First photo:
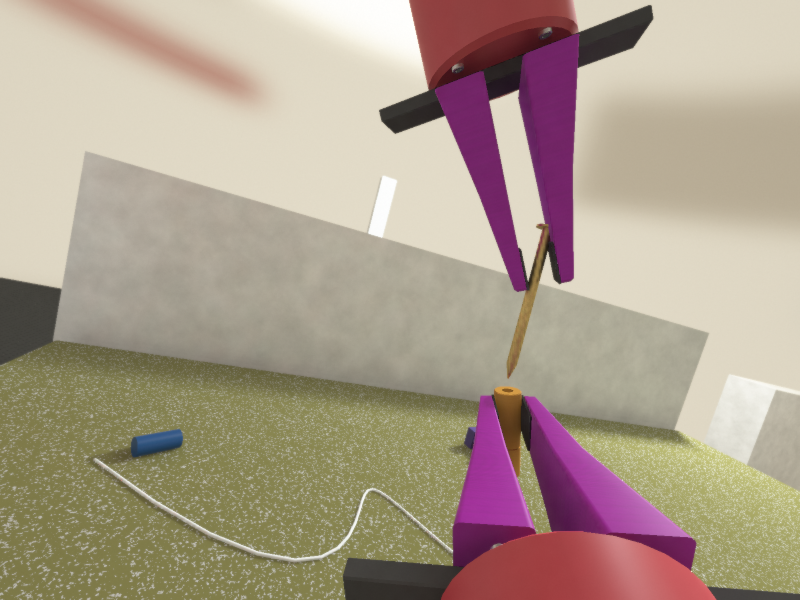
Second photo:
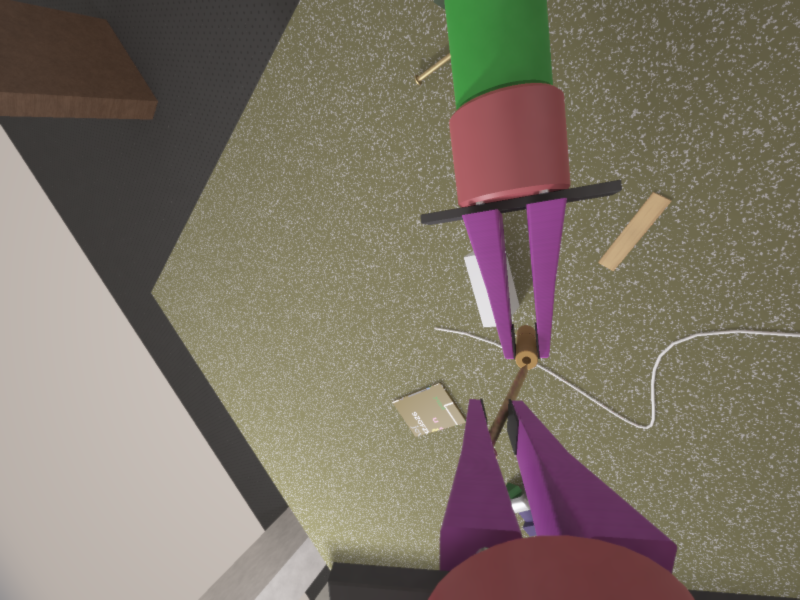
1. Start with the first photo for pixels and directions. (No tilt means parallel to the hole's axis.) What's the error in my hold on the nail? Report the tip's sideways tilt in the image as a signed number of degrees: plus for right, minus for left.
-14°

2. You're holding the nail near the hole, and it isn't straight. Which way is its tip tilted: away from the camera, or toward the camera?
toward
